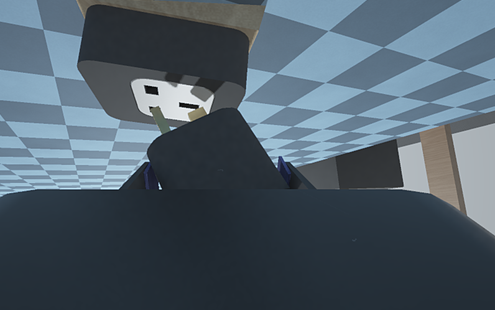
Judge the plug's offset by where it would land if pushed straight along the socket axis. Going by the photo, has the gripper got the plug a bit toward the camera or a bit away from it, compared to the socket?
A bit toward the camera, 3.2 mm.
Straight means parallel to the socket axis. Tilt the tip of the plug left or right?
Right
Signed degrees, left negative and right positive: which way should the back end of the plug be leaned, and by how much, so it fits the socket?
-27.0°
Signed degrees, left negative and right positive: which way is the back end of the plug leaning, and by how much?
+27.0°
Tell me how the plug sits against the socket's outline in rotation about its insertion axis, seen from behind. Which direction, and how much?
Counterclockwise, 9.7 degrees
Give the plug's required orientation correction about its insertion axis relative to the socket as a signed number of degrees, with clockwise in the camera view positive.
9.7°
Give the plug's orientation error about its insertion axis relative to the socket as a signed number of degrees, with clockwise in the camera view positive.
-9.7°
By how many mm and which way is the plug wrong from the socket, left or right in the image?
4.2 mm right
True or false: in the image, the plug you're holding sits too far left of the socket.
False
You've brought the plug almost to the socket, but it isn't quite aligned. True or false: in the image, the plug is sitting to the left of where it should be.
False
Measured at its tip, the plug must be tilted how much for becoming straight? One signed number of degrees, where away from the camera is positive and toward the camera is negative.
-22.6°
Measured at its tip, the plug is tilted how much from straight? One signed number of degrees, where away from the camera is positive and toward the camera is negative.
+22.6°
